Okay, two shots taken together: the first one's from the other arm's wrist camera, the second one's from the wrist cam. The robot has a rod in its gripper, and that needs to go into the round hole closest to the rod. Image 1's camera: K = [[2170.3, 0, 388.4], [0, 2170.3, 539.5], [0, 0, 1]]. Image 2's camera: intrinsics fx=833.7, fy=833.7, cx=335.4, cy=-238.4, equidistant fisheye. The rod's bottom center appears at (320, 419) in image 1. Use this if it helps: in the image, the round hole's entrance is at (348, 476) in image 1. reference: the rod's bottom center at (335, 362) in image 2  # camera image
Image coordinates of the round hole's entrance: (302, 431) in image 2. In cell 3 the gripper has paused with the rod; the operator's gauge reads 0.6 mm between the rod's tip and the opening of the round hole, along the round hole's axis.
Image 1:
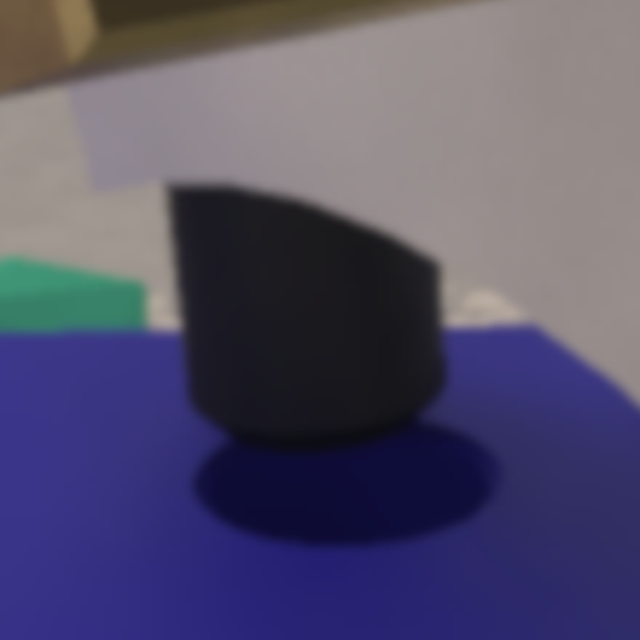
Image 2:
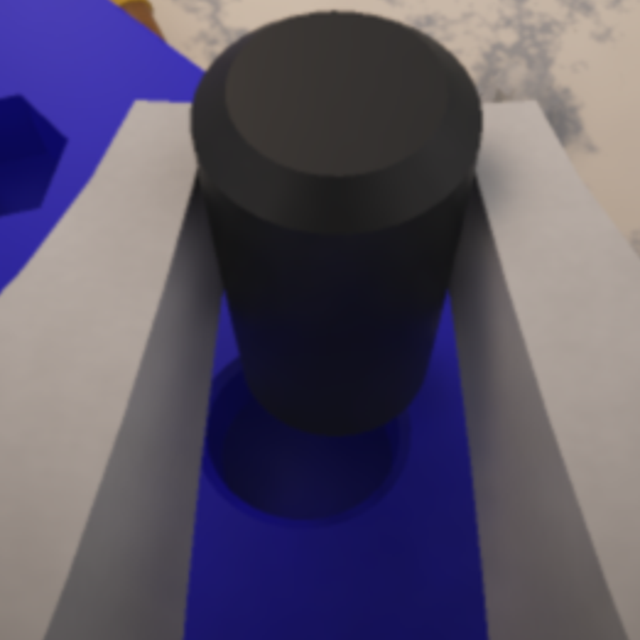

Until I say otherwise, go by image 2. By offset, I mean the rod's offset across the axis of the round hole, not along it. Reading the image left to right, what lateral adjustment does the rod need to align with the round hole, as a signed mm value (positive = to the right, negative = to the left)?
-2.6 mm

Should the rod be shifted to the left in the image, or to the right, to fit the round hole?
It should be shifted to the left.

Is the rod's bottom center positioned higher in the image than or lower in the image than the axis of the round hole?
higher

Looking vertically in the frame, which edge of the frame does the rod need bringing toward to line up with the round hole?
The bottom edge

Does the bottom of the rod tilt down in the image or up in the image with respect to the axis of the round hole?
down

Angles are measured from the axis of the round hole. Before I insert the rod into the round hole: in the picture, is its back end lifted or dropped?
Lifted
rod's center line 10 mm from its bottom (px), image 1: (306, 253)
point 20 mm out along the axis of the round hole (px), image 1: (337, 126)
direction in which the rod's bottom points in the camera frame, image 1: [0.07, 0.92, 0.39]
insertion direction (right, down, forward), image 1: [0.02, 0.89, 0.45]
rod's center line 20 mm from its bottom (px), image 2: (335, 253)
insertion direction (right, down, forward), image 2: [0.00, 0.85, 0.53]
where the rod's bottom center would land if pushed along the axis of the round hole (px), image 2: (335, 364)
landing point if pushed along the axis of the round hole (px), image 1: (320, 429)

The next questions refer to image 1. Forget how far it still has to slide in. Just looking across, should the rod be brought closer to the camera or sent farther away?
closer

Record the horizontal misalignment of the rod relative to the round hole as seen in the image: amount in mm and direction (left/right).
1.5 mm left

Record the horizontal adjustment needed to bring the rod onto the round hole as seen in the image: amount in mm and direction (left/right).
1.5 mm right
